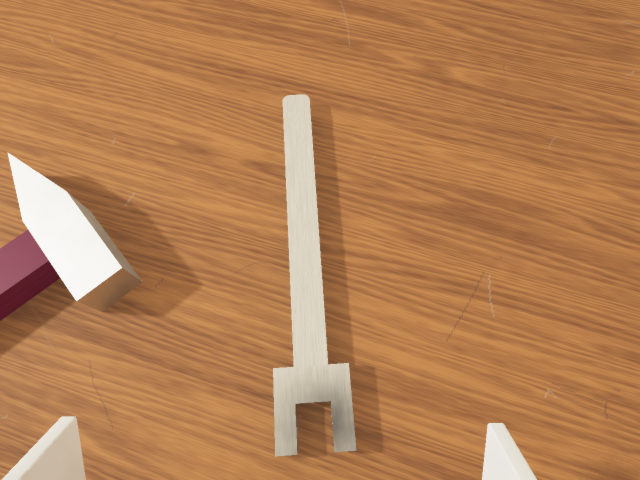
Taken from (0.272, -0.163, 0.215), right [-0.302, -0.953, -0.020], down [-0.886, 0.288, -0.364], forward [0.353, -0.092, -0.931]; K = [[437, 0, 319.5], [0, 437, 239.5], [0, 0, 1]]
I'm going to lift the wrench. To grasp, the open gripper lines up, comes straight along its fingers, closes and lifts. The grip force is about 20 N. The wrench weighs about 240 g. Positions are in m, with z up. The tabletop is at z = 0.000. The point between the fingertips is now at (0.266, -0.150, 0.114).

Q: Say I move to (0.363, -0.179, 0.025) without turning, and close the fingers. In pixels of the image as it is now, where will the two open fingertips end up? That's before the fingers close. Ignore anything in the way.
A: (217, 205) and (389, 205)

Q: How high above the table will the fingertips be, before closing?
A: 0.025 m

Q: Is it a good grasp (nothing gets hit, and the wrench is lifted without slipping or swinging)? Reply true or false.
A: false
